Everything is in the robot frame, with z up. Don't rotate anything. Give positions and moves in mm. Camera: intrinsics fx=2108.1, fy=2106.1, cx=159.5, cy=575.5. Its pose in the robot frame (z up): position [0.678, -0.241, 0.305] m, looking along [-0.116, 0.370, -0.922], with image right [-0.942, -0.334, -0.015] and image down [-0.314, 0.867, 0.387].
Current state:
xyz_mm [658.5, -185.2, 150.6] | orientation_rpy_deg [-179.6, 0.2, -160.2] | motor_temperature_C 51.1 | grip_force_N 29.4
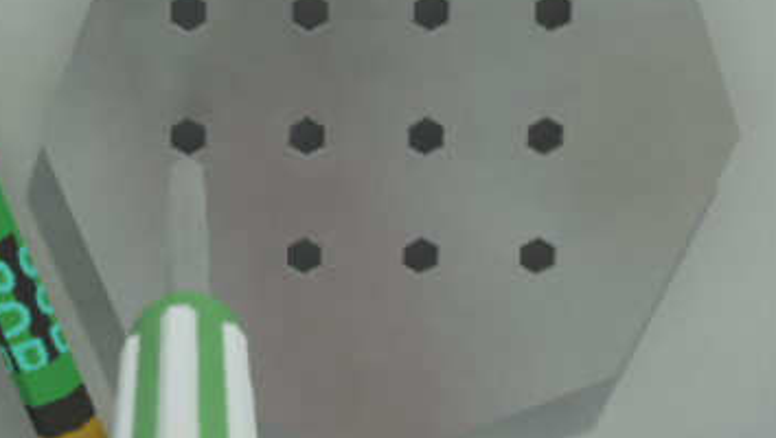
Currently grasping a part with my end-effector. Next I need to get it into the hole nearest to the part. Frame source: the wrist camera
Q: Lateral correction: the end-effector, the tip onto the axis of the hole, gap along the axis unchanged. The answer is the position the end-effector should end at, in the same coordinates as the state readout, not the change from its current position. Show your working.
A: Now at [658.5, -185.2, 150.6]
Move by [0.0, -0.2, 0.0]
x: 658.5 + 0.0 = 658.5
y: -185.2 - 0.2 = -185.4
z: 150.6 + 0.0 = 150.6
=> [658.5, -185.4, 150.6]
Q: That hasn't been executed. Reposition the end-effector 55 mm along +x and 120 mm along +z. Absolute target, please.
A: [713.5, -185.2, 270.6]
